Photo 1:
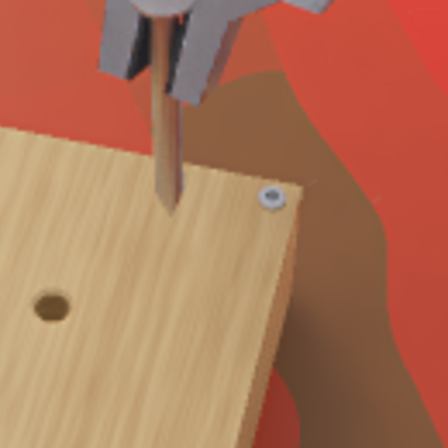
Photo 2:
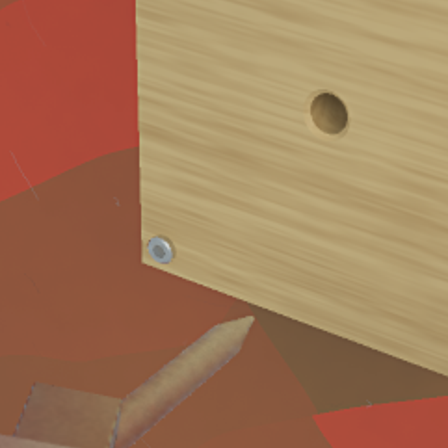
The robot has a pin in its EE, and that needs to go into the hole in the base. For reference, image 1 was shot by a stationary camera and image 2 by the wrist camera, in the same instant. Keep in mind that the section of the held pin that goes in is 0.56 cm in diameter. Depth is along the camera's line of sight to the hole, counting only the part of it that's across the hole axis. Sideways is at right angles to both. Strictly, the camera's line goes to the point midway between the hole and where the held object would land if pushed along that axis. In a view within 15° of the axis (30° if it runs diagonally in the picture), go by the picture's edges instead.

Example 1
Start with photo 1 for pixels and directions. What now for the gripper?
Swing the pin's rear end 2° right, pivoting on its tip. Move the pin 23.8 mm left. Then slide it straight in.
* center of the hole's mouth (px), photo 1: [52, 305]
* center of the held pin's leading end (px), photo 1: [170, 215]
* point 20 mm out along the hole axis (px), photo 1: [51, 248]
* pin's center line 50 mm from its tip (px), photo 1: [165, 45]
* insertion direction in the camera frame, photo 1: [0.00, 0.63, 0.77]
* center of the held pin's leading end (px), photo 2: [252, 318]
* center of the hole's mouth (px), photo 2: [326, 115]
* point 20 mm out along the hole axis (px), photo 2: [269, 154]
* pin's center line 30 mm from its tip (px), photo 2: [145, 406]
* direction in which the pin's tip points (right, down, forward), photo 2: [0.41, -0.49, 0.77]
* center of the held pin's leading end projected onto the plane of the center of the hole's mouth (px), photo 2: [339, 240]
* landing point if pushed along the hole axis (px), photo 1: [166, 309]

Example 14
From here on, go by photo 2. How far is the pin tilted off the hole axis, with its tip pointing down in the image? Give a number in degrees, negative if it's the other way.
1

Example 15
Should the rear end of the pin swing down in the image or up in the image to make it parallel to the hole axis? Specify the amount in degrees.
down, 1°
